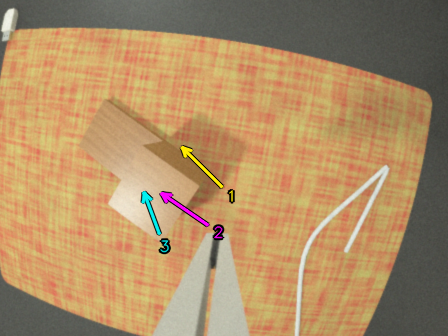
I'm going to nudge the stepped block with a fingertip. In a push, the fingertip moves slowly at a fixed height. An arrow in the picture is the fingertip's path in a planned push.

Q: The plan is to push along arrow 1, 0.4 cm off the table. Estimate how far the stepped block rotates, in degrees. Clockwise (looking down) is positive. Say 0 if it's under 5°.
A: -29
